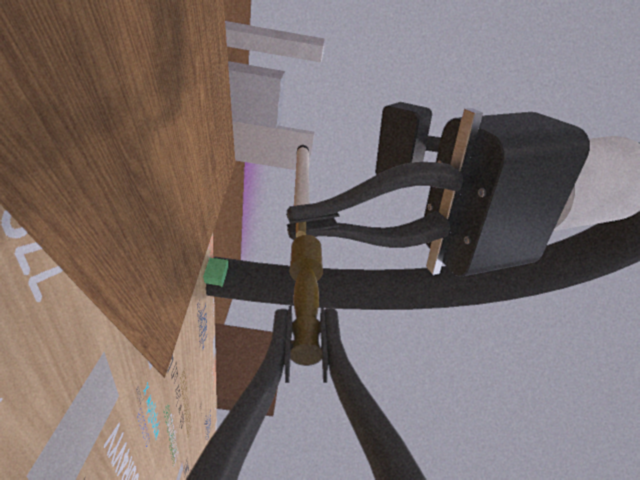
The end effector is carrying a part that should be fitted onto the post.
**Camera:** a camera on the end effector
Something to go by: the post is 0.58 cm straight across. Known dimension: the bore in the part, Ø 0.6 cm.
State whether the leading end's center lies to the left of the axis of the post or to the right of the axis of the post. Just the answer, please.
right
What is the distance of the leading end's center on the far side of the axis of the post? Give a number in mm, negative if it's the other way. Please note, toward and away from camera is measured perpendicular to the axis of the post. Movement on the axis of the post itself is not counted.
-0.2
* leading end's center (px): (306, 247)
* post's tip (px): (300, 235)
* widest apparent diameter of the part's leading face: 30 px
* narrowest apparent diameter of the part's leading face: 25 px
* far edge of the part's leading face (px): (306, 259)
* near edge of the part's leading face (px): (306, 234)
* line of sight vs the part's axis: 36.1 deg
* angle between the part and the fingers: 6.9 deg
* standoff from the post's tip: 11.5 mm
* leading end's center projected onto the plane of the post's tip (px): (306, 235)
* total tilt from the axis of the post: 0.0 deg
